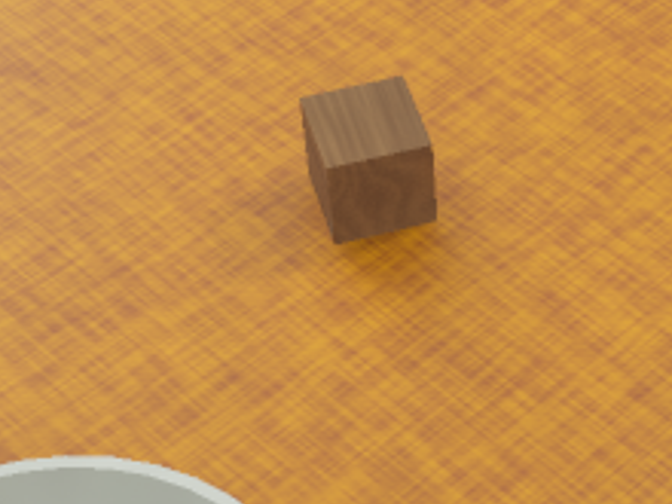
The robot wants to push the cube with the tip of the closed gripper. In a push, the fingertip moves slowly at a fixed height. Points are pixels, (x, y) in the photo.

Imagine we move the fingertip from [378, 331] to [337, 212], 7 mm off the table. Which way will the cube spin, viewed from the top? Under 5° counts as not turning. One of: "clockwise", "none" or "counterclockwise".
clockwise
